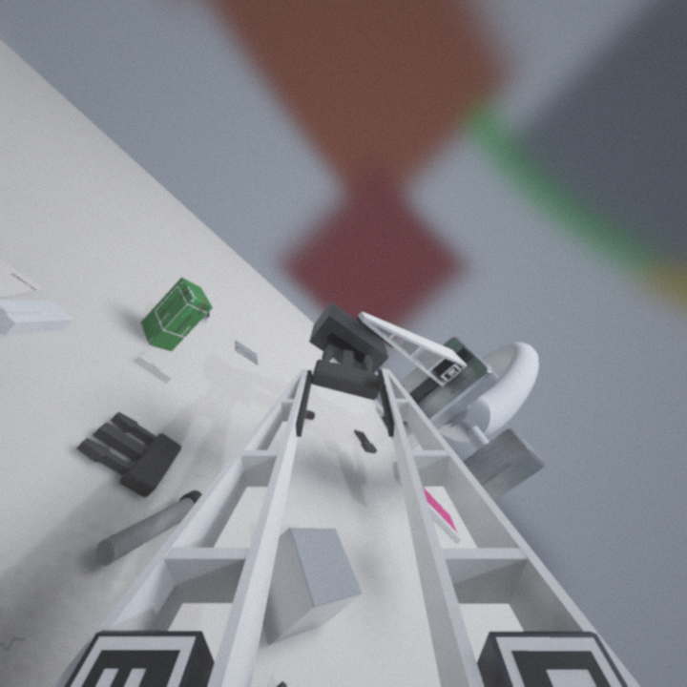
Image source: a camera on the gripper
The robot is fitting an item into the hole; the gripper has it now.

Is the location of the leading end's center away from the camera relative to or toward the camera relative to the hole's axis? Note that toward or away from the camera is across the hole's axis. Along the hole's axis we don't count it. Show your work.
Leading end at (347, 353), hole at (349, 350)
Gap along the axis ≈ 1.5 mm
Pushed straight in, it lands at (347, 352)
Its miss has a component of 2.7 px away from the camera
Scale that way ≈ 1.55 px/mm
Offset = 2.7 / 1.55 = 1.7 mm
Final answer: Away
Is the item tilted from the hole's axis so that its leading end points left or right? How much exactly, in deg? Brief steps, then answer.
Leading end at (347, 353)
30 mm back along its center line: (345, 379)
If it were straight, that would be at (348, 381)
The difference has a component of 2.7 px left
At about 2.07 px/mm, that's 2.7 / 2.07 = 1.3 mm
Its tail end leans asin(1.3 / 30) = 2° that way, so its leading end points right
Final answer: 2 degrees right
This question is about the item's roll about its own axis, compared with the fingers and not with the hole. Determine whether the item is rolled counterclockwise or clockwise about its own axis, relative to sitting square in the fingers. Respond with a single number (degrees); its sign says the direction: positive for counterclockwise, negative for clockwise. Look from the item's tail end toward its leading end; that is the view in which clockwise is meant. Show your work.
Across its leading end, its midline runs from (326, 348) to (368, 359)
Square in the fingers, that would run from (325, 353) to (369, 354)
So it's rolled about 15° clockwise
Final answer: -15
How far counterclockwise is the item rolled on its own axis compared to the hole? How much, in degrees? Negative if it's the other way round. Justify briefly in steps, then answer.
Across its leading end, its midline runs from (326, 348) to (368, 359)
Matched to the hole, that would run from (329, 341) to (365, 366)
So it's rolled about 22° counterclockwise
Final answer: 22
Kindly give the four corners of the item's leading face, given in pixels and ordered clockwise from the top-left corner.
(327, 344), (370, 355), (367, 363), (325, 352)
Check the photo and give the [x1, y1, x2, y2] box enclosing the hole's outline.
[325, 331, 372, 367]
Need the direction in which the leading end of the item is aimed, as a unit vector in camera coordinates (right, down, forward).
[0.05, -0.38, 0.92]
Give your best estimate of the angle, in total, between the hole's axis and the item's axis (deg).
3
